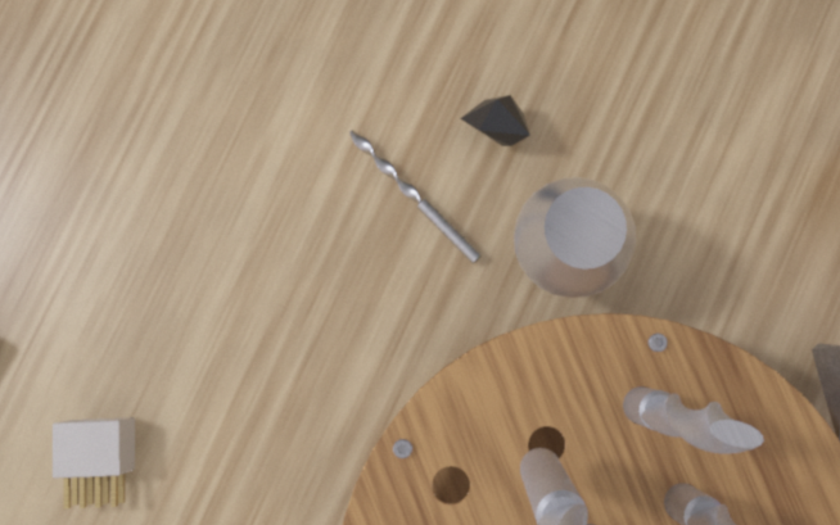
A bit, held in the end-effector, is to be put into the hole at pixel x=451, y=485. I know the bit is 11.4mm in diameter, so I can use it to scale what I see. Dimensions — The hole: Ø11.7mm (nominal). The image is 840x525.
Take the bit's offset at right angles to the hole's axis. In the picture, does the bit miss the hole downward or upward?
It misses upward in the picture.
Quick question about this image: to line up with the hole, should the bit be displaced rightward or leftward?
It should be displaced leftward.
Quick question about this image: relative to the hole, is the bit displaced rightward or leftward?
It's displaced rightward.
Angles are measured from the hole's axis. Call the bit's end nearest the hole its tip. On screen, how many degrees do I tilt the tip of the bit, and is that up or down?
5°, down
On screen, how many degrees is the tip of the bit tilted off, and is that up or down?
5°, up
